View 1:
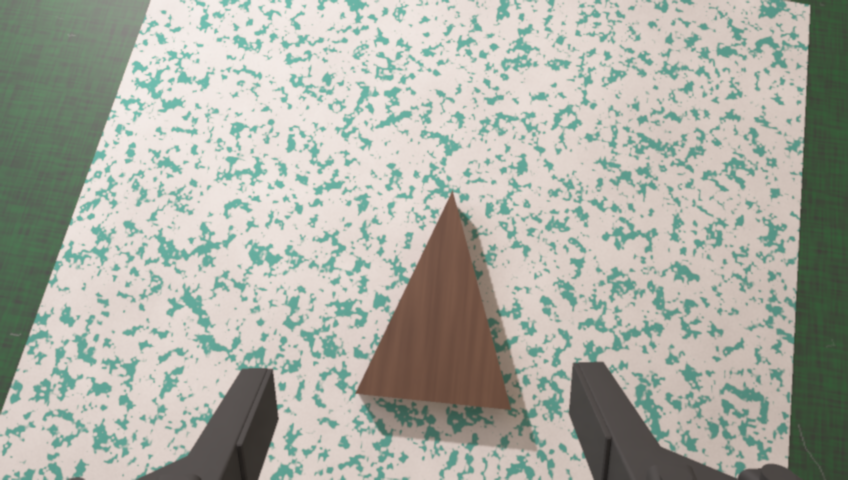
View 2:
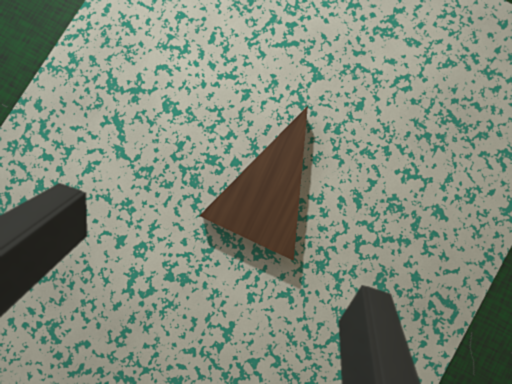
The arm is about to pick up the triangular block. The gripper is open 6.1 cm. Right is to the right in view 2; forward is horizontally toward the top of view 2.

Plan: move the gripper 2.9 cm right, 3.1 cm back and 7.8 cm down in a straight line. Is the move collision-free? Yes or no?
Yes
